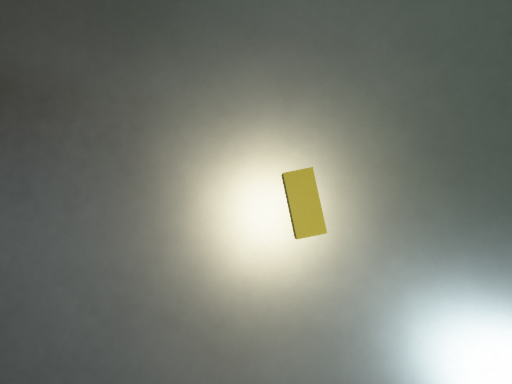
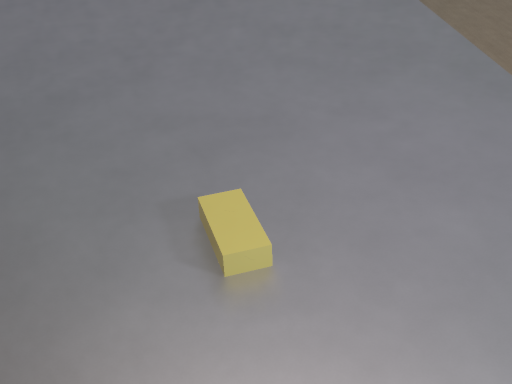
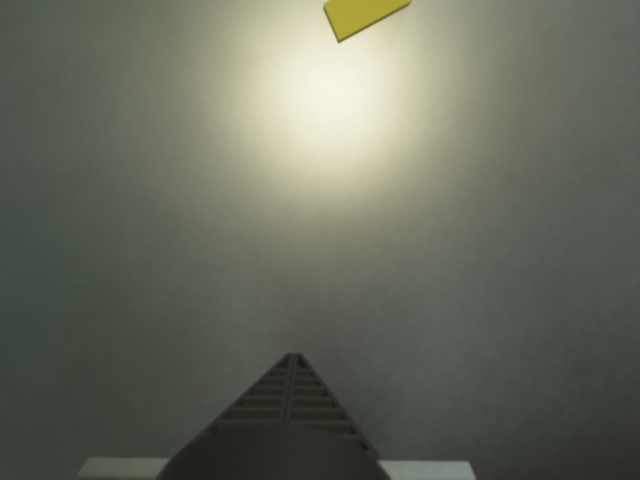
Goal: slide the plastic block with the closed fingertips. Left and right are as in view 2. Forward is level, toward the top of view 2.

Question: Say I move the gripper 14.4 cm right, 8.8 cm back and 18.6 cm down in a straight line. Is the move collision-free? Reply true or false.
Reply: true
